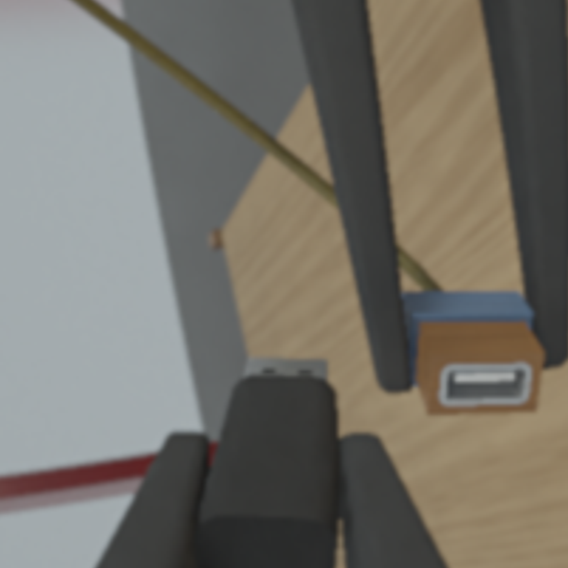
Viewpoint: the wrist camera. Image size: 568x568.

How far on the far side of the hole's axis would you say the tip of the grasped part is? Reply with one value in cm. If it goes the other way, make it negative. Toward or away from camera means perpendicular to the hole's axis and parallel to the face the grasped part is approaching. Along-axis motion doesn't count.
-1.17
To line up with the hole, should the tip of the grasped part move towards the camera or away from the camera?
Away
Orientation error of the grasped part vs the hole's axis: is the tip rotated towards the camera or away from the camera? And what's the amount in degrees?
Away, 5°
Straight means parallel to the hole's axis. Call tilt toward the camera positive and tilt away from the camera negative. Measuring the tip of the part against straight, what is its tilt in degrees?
-5°
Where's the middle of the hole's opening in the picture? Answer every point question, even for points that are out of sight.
(485, 384)
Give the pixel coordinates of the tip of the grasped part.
(288, 371)
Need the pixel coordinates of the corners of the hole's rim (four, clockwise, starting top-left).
(447, 370), (526, 369), (522, 397), (445, 399)
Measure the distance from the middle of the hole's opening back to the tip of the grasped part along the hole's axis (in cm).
0.19 cm
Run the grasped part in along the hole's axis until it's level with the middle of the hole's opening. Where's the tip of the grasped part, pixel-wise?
(288, 366)
